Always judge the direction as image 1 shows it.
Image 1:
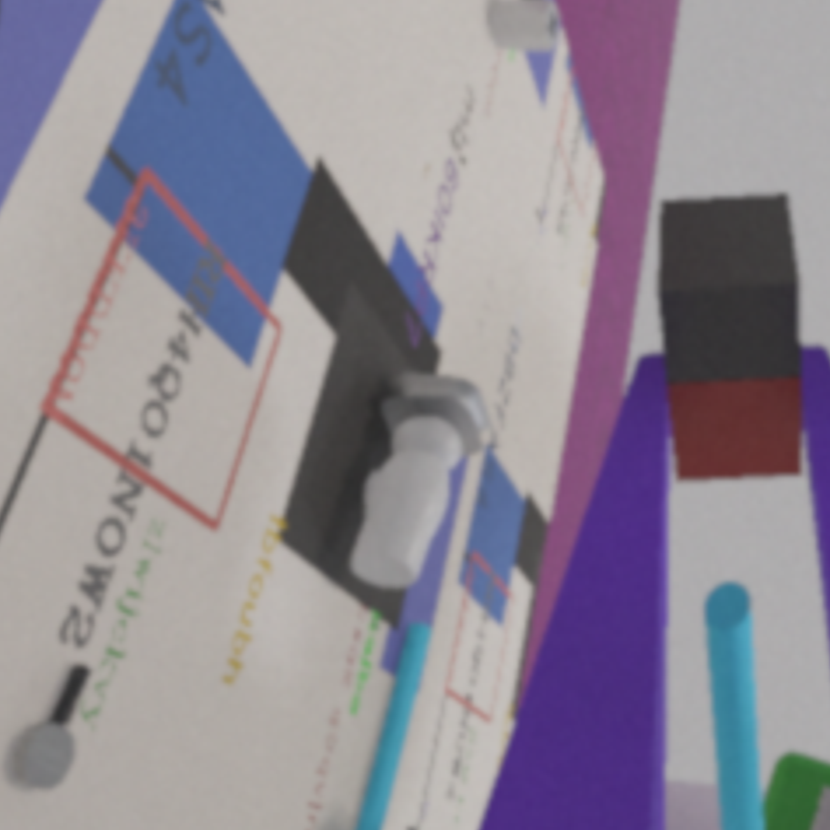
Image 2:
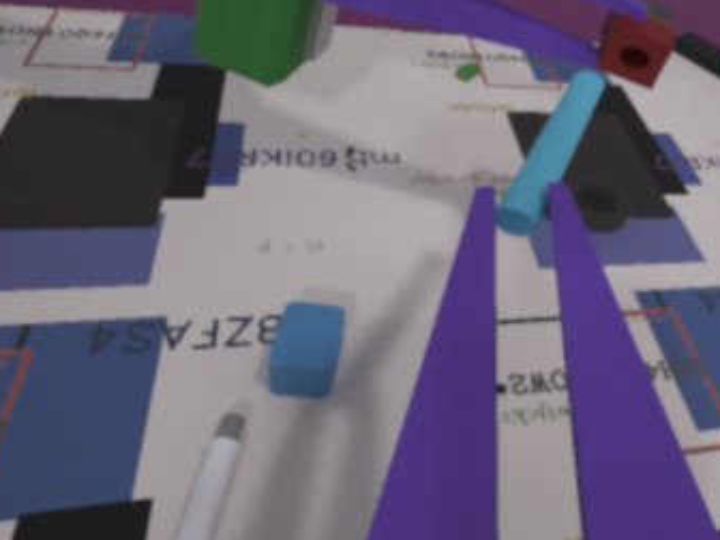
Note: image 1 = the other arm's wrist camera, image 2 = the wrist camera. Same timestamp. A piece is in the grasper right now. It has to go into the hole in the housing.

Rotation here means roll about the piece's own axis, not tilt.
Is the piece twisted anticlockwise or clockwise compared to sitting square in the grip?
anticlockwise
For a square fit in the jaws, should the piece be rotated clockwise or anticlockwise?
clockwise
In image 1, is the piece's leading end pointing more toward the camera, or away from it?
toward
